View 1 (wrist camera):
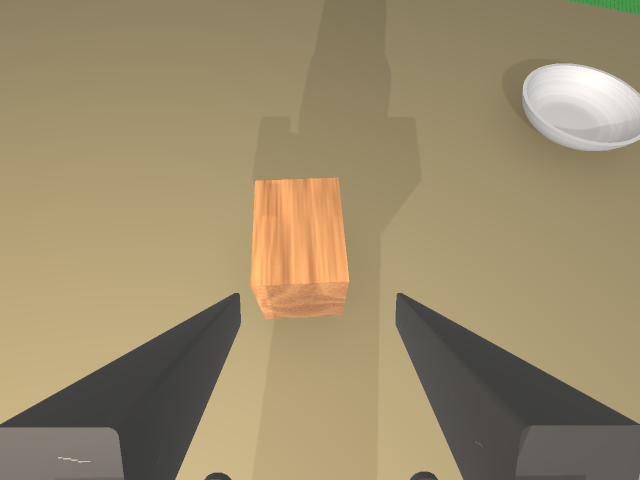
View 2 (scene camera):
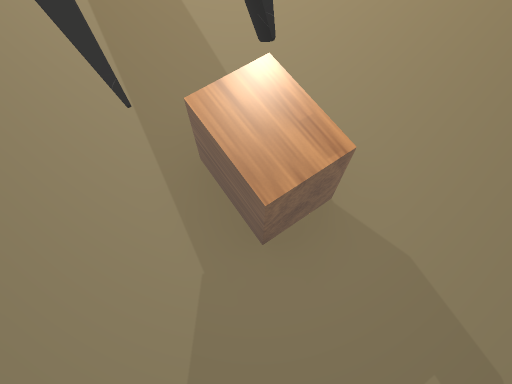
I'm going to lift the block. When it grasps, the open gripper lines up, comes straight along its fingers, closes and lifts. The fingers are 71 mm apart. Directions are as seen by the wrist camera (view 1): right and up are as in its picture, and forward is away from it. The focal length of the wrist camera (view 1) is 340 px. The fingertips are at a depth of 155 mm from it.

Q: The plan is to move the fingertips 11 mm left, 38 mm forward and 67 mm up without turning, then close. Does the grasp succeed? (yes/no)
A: yes

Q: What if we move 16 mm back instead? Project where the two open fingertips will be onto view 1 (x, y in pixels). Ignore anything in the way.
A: (231, 316) and (404, 315)
